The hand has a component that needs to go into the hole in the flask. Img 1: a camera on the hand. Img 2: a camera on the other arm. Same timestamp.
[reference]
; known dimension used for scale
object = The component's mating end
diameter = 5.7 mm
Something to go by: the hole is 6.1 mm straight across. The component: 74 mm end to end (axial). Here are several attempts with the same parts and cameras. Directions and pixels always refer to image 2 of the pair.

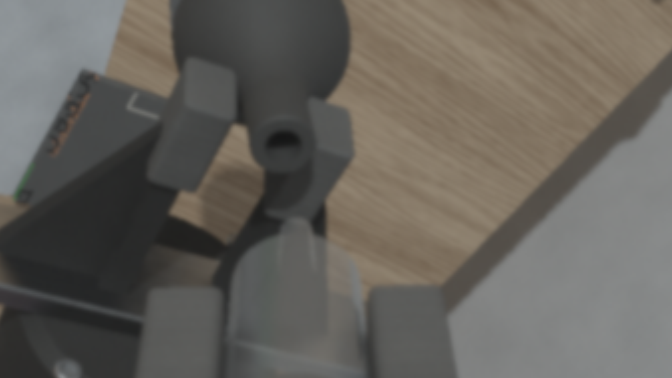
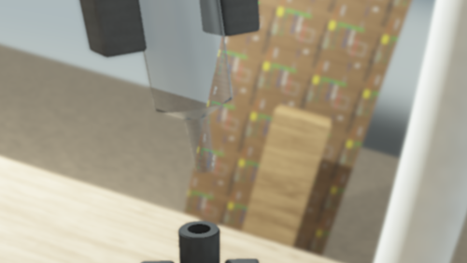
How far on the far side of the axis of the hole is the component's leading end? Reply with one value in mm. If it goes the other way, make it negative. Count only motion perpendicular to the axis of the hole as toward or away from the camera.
-3.8

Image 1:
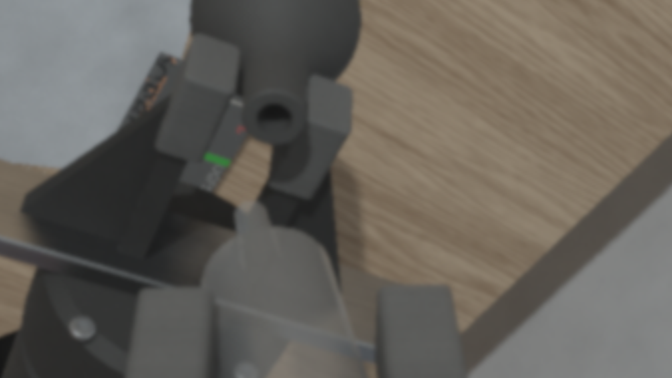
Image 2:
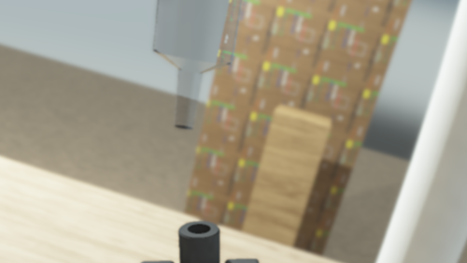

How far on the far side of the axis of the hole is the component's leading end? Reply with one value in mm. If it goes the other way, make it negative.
-1.3

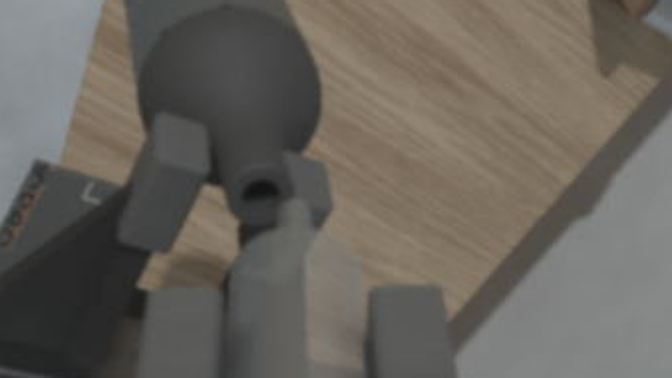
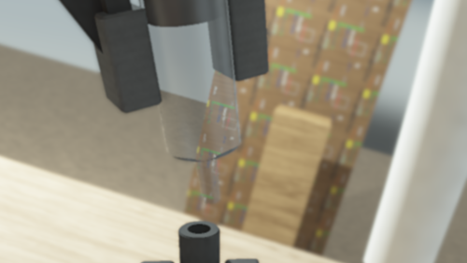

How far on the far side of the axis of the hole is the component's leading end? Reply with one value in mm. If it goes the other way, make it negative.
2.5

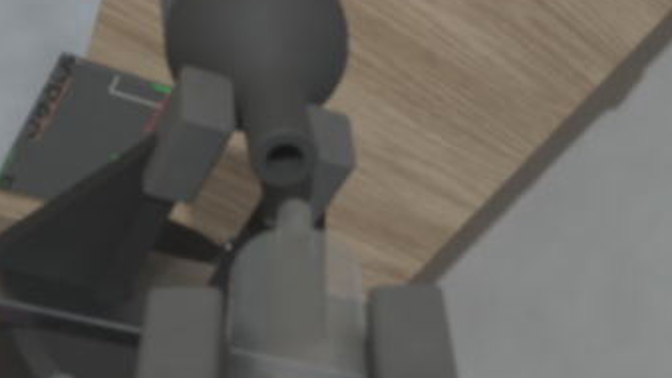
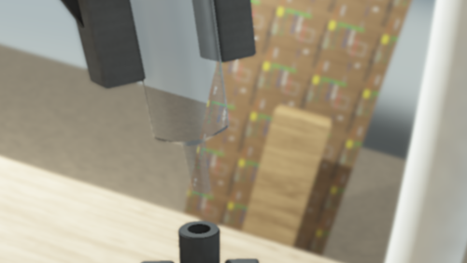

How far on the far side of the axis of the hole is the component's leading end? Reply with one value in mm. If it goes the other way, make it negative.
-1.6

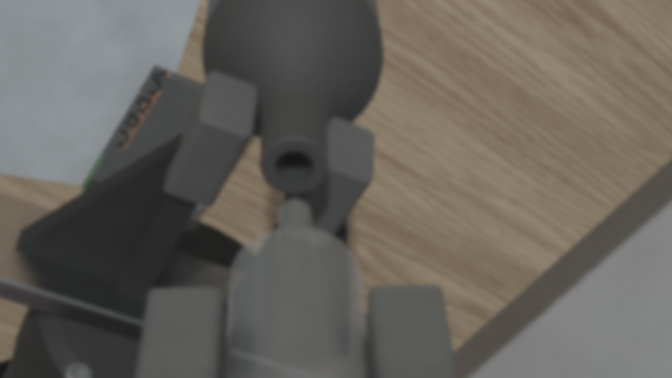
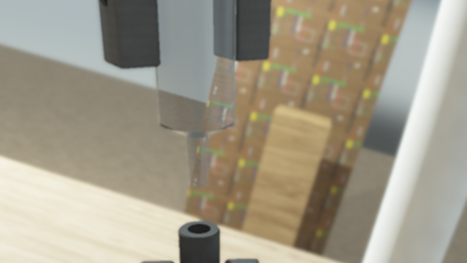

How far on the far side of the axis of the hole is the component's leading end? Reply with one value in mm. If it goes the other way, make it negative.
0.0

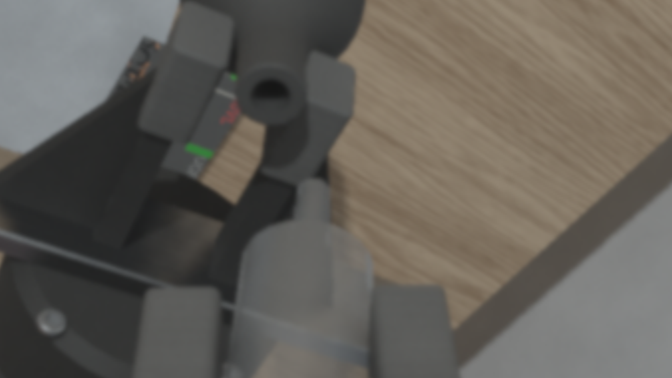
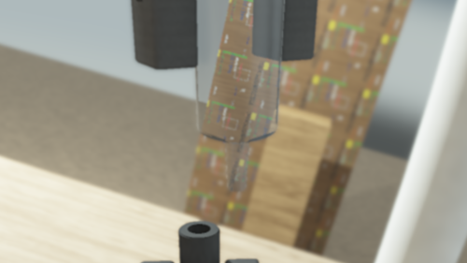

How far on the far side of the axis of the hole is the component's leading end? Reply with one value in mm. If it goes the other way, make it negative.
-4.6
